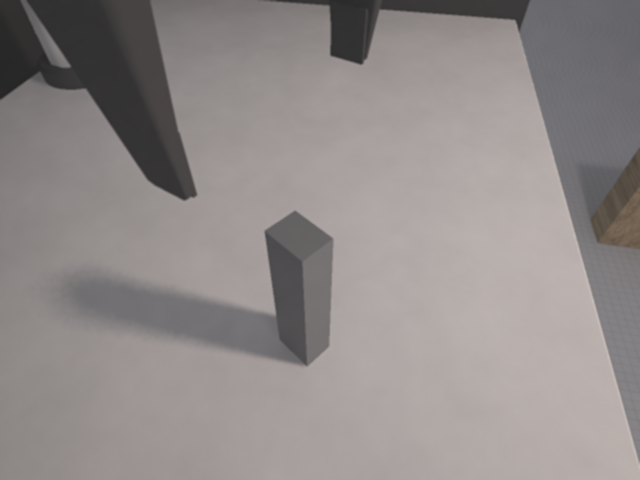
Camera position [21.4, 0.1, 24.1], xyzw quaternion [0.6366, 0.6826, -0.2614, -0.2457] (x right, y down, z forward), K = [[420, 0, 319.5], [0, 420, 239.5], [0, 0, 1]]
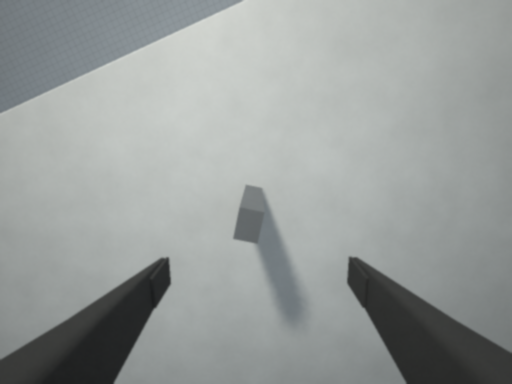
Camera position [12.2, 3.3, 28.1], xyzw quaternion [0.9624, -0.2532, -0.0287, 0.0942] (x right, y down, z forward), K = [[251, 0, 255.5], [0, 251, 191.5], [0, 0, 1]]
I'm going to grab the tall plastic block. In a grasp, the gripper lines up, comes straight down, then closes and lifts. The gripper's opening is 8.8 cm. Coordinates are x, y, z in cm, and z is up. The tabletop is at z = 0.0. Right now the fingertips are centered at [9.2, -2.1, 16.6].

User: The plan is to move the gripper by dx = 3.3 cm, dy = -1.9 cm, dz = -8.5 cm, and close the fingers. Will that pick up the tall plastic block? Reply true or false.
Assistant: false

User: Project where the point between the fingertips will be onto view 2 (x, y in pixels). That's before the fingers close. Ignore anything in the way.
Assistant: [304, 218]

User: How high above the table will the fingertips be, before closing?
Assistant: 8.1 cm

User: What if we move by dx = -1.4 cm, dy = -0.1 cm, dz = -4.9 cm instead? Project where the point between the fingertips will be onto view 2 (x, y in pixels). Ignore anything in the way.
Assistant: [241, 245]

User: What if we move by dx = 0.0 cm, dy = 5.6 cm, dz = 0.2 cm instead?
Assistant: [198, 172]

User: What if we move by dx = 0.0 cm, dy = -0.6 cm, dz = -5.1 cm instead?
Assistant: [262, 240]

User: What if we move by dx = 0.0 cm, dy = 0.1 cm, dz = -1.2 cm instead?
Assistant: [257, 257]

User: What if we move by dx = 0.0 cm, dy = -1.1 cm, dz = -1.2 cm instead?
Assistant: [268, 275]

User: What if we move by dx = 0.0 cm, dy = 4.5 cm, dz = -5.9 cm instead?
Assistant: [226, 175]

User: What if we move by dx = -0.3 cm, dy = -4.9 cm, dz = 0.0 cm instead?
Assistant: [299, 346]
